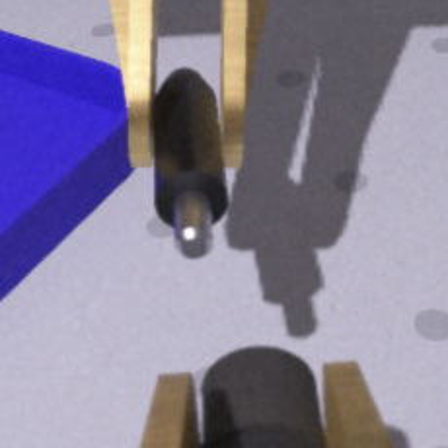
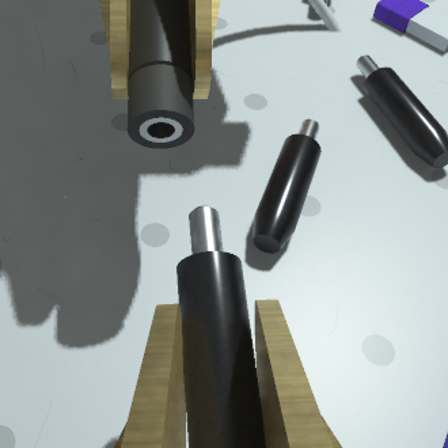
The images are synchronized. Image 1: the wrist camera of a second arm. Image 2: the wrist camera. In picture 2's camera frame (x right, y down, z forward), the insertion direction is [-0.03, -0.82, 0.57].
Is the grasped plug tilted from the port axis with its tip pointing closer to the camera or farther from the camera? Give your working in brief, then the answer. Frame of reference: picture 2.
Tip at (203, 211)
30 mm back along its center line: (220, 379)
If it were straight, that would be at (212, 382)
The difference has a component of 2.5 px closer to the camera
At about 1.64 px/mm, that's 2.5 / 1.64 = 1.5 mm
Its back end leans asin(1.5 / 30) = 3° that way, so its tip points farther from the camera
=> farther
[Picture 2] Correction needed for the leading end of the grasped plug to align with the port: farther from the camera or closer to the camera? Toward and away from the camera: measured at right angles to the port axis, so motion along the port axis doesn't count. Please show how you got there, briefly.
Picture 2: tip at (203, 211), port at (161, 130)
Picture 1: tip at (194, 248), port at (258, 389)
Let g be the gap along the axis, d the offset away from picture 2's camera, and s the offset to the right in picture 2
s ≈ 7.7 mm
In picture 2 it looks 14.8 mm out along the axis: 0.82 g + 0.58 d - 0.02 s = 14.8
In picture 1 it looks 19.6 mm out along the axis: 0.7 g - 0.71 d + 0.04 s = 19.6
Solving: g = 22.1 mm, d = -5.4 mm
=> farther
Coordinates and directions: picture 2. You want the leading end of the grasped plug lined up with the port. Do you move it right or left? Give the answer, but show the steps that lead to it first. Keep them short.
Tip at (203, 211), port at (161, 130)
Gap along the axis ≈ 22.1 mm
Pushed straight in, it lands at (198, 113)
Its miss has a component of 37.7 px right
Scale that way ≈ 4.86 px/mm
Offset = 37.7 / 4.86 = 7.8 mm
=> left
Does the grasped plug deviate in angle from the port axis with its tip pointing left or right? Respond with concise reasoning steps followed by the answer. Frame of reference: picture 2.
Tip at (203, 211)
30 mm back along its center line: (220, 379)
If it were straight, that would be at (212, 382)
The difference has a component of 8.1 px right
At about 6.48 px/mm, that's 8.1 / 6.48 = 1.2 mm
Its back end leans asin(1.2 / 30) = 2° that way, so its tip points left
=> left
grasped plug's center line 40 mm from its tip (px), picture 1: (185, 106)
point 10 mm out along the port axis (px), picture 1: (254, 334)
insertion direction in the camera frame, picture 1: [0.00, 0.48, -0.88]
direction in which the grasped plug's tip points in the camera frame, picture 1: [0.05, 0.52, -0.85]
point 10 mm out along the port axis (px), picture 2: (161, 171)
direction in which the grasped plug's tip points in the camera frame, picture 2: [-0.07, -0.79, 0.61]
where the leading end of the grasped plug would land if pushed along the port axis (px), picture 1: (193, 358)
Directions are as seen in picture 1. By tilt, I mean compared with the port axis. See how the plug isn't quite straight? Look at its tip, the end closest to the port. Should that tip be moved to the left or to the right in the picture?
Left
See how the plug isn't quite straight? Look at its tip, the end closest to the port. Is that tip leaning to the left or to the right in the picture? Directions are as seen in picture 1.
Right
